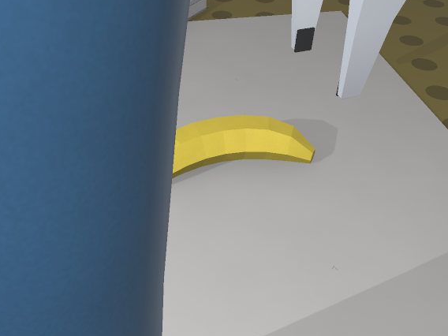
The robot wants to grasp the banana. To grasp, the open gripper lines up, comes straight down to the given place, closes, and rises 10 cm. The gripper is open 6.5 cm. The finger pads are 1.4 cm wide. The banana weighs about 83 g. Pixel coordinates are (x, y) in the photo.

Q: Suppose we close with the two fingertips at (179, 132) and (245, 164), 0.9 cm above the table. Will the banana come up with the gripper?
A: Yes.
